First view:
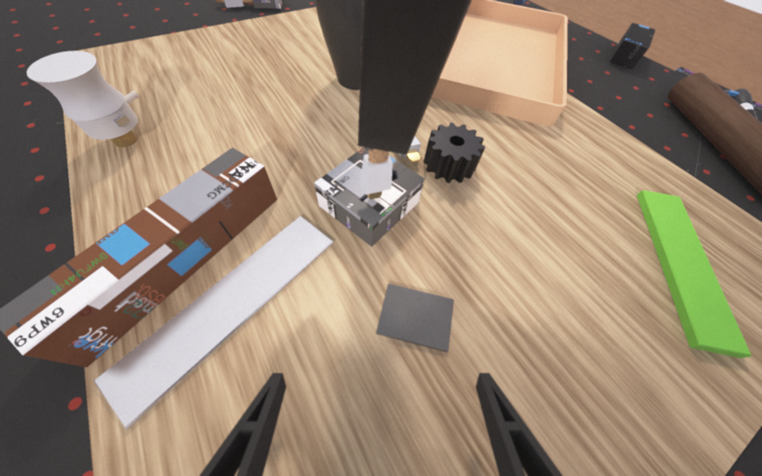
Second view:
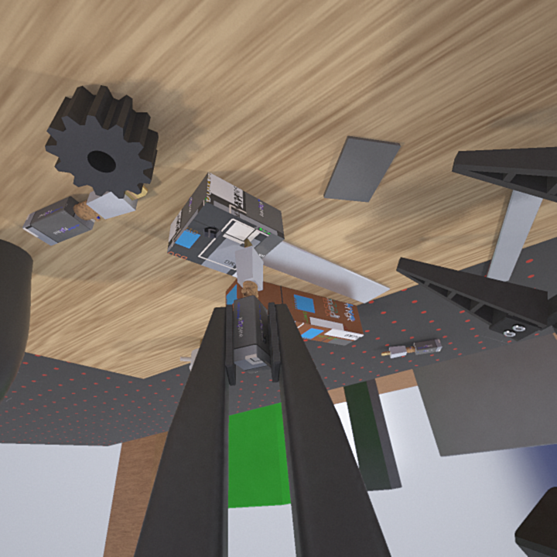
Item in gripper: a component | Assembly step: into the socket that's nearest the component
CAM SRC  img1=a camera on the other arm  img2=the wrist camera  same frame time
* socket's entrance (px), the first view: (365, 196)
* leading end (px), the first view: (374, 197)
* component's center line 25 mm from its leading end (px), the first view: (378, 159)
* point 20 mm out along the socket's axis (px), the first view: (366, 166)
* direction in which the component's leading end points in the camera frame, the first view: [-0.08, 0.53, 0.84]
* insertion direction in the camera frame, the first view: [-0.05, 0.53, 0.85]
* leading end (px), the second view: (248, 241)
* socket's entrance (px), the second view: (247, 247)
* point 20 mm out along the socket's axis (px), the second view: (249, 281)
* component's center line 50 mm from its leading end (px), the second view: (252, 337)
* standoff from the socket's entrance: 0.2 mm
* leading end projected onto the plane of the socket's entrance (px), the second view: (248, 241)
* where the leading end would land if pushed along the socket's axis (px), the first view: (374, 198)

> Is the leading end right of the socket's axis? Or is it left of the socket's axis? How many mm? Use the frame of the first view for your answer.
right, 4.3 mm

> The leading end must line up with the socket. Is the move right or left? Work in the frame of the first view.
left

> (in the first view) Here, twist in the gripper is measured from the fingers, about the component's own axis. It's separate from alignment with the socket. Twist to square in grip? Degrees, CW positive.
+24°

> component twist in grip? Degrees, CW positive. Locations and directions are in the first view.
-24°

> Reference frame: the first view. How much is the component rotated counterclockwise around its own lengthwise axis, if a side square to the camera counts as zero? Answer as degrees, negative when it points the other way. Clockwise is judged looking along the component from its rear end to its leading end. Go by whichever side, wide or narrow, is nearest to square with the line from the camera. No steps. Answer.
22

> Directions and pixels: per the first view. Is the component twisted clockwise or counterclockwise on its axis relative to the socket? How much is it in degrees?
clockwise, 30°

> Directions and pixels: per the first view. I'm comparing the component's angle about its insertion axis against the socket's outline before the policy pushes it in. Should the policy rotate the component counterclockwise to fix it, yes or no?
Yes.

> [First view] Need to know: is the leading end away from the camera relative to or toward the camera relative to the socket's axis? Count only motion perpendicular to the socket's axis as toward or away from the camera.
toward

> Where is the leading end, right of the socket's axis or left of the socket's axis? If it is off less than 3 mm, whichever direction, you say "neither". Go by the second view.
neither
